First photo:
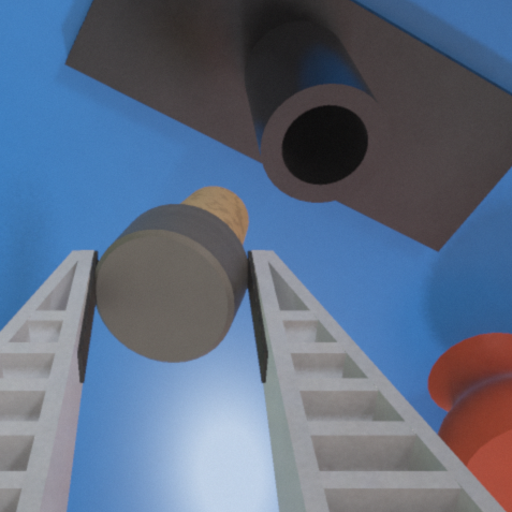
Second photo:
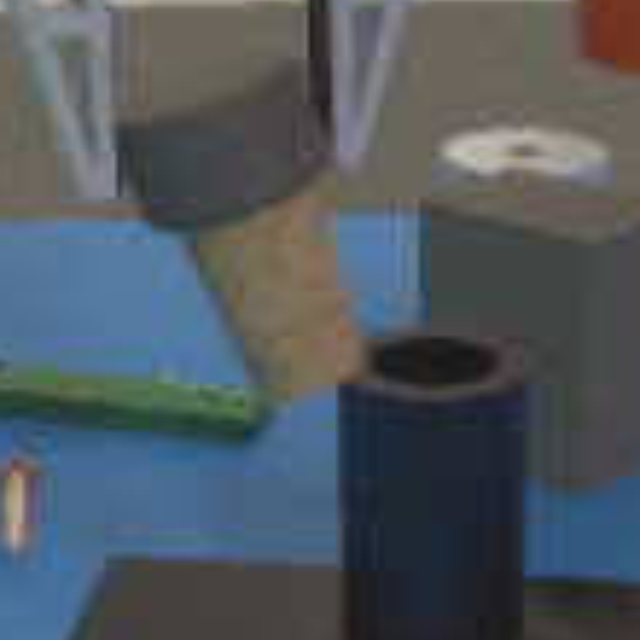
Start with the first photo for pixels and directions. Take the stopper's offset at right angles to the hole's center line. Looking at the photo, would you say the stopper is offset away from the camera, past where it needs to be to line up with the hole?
Yes

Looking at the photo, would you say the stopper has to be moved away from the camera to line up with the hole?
No

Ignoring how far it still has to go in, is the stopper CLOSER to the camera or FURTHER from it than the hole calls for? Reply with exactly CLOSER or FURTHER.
FURTHER

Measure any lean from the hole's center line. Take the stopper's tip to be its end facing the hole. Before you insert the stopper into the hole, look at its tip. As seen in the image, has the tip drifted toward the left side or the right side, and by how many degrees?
The right side, 12.9 degrees

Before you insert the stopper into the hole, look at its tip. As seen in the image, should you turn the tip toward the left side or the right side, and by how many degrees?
The left side, 12.9 degrees

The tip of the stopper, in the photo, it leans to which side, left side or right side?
right

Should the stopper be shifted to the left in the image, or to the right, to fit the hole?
It should be shifted to the right.

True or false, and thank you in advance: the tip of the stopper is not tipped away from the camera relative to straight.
False
